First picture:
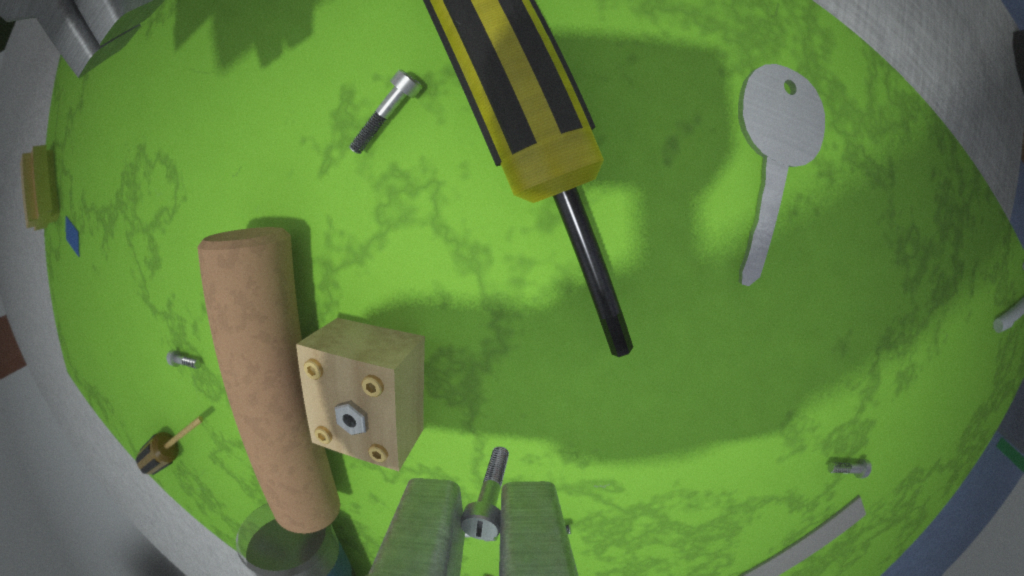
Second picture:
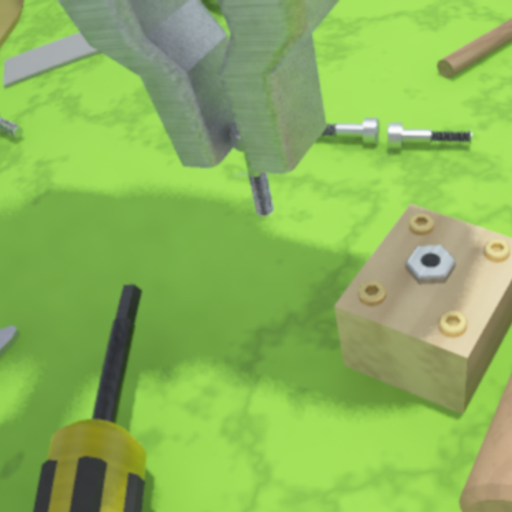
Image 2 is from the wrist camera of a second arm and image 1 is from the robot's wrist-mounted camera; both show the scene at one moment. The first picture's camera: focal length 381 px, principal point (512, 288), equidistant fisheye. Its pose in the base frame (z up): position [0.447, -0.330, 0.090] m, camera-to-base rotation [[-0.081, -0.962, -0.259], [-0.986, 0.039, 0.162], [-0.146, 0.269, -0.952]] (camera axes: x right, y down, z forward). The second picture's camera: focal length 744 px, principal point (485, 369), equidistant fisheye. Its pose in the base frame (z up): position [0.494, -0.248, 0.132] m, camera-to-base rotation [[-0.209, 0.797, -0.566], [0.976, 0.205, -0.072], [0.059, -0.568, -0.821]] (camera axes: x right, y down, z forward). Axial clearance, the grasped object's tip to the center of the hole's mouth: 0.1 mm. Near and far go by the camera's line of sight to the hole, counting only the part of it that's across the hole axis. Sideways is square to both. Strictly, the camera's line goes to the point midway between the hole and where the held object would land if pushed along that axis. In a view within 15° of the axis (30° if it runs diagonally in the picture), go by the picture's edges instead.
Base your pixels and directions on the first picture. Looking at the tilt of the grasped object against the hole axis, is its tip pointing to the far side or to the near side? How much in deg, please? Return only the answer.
0°
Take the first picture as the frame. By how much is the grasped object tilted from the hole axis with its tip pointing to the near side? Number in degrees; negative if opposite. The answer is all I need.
0
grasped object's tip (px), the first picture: (500, 452)
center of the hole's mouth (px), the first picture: (349, 420)
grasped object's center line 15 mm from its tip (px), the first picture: (488, 498)
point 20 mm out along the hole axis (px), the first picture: (307, 469)
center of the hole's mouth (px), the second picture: (430, 260)
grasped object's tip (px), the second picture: (265, 210)
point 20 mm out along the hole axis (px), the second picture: (431, 185)
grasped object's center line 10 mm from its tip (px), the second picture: (257, 175)
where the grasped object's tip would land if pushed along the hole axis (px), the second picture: (265, 210)
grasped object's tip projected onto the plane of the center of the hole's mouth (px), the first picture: (500, 451)
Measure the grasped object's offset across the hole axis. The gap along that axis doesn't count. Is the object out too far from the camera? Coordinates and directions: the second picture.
Yes
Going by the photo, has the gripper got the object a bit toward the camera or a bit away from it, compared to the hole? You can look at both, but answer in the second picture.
A bit away from the camera, 20.9 mm.
